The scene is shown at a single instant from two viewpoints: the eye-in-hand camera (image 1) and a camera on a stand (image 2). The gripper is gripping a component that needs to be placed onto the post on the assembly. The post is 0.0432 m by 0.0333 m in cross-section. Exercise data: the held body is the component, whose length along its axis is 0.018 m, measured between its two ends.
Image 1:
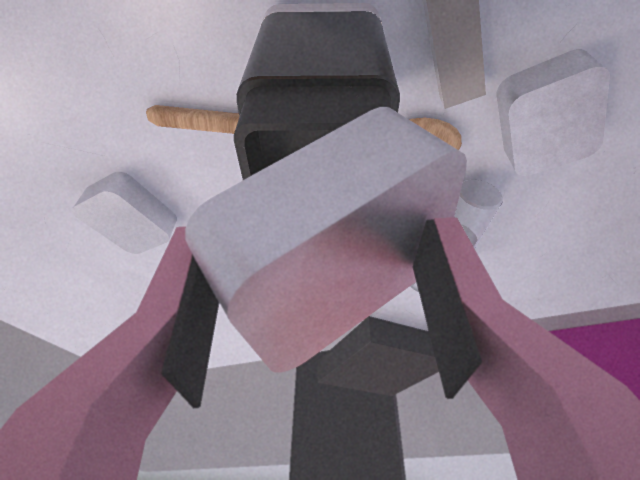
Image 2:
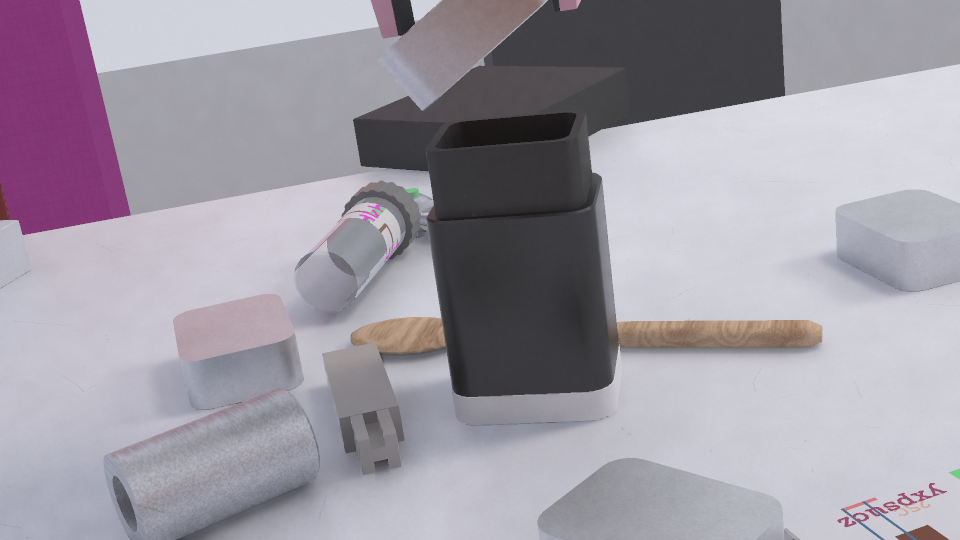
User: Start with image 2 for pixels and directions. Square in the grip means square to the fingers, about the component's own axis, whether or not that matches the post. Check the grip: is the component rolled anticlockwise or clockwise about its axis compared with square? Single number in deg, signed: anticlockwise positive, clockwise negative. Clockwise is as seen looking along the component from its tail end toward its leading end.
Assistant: 9

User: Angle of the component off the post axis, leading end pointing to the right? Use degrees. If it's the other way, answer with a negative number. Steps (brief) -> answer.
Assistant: Leading end at (491,45)
10 mm back along its center line: (466,17)
If it were straight, that would be at (486,9)
The difference has a component of 20.8 px to the left
At about 3.7 px/mm, that's 20.8 / 3.7 = 5.6 mm
Its tail end leans asin(5.6 / 10) = 34° that way, so its leading end points to the right
Answer: 34

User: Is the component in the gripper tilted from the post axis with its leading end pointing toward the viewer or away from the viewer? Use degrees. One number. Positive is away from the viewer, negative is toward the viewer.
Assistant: -7

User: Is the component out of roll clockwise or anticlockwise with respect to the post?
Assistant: Anticlockwise

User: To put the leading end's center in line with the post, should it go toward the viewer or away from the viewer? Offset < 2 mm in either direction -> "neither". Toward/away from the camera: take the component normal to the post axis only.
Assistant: Away

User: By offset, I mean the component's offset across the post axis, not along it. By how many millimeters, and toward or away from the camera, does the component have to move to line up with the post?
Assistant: 8.8 mm away from the camera.
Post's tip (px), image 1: (316,175)
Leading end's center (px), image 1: (312,220)
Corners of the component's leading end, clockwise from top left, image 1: (168,219), (400,93), (395,220), (243,319)
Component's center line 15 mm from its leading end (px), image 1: (354,265)
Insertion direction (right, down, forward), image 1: [0.02, -0.75, 0.66]
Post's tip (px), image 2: (507,130)
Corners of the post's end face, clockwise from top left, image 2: (444,121), (587,108), (576,140), (422,152)
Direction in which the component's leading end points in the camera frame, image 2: [0.66, 0.73, 0.18]
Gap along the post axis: 26.3 mm
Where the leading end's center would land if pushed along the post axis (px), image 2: (503,138)
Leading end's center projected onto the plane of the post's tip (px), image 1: (315,149)
